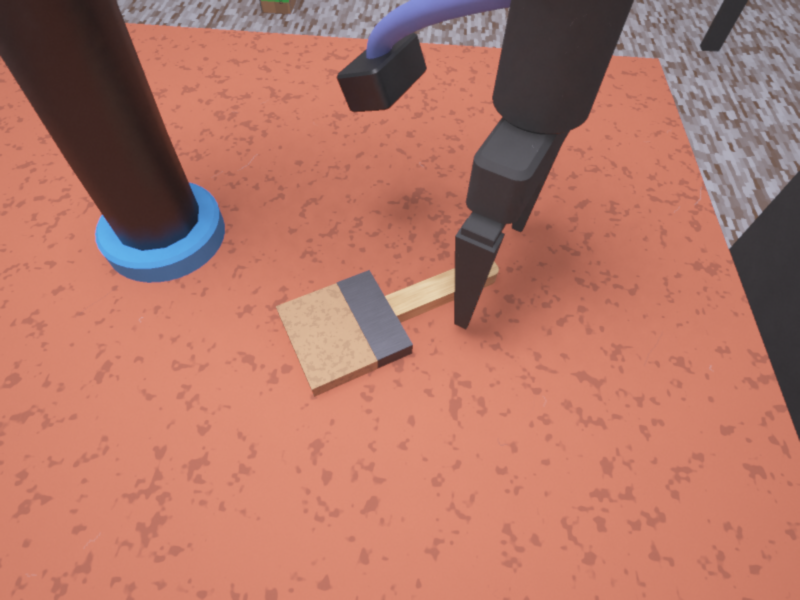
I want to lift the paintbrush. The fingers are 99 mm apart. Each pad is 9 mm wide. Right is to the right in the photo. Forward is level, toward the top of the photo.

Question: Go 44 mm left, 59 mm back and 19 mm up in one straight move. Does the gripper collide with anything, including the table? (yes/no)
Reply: no
